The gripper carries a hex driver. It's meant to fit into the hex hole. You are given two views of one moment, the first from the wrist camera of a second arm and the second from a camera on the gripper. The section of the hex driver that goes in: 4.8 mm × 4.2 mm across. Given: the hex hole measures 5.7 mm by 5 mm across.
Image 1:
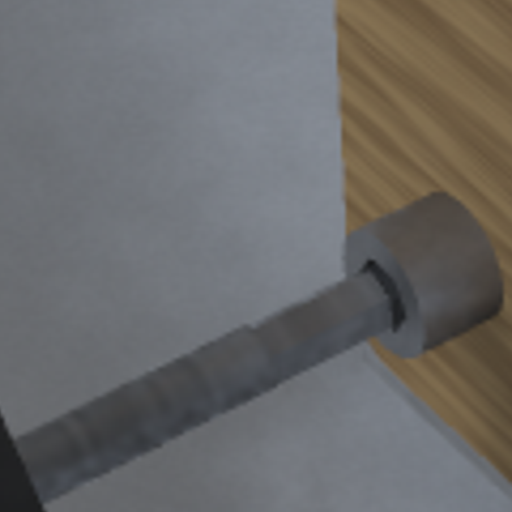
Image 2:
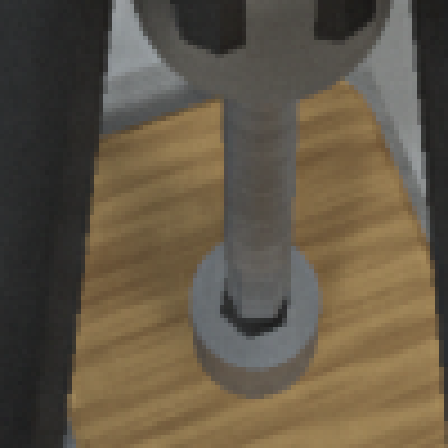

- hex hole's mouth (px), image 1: (382, 294)
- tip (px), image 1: (377, 297)
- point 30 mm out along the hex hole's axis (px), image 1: (12, 478)
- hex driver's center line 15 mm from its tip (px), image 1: (197, 387)
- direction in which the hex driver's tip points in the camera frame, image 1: [0.81, -0.43, 0.39]
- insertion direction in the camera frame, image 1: [0.81, -0.43, 0.39]
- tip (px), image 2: (257, 290)
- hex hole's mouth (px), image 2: (255, 299)
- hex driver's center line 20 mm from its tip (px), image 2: (259, 186)
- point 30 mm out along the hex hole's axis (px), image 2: (256, 135)
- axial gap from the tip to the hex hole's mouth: 0.2 mm
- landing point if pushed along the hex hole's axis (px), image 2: (257, 291)
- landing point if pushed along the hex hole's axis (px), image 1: (379, 297)

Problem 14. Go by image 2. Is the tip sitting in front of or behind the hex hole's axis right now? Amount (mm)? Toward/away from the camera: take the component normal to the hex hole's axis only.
0.6 mm behind

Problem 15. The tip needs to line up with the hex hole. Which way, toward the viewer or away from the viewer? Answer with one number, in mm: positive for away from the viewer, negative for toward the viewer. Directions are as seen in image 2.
-0.6

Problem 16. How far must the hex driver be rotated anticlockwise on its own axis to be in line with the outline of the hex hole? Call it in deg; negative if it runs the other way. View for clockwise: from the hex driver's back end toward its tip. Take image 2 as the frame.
+21

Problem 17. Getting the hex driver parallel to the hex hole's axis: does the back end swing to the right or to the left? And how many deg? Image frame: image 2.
0 degrees

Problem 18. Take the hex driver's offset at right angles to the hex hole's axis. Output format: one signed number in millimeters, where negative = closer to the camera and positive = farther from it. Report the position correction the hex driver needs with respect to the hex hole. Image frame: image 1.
-0.6

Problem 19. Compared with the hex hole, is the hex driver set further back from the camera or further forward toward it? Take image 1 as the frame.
Further back
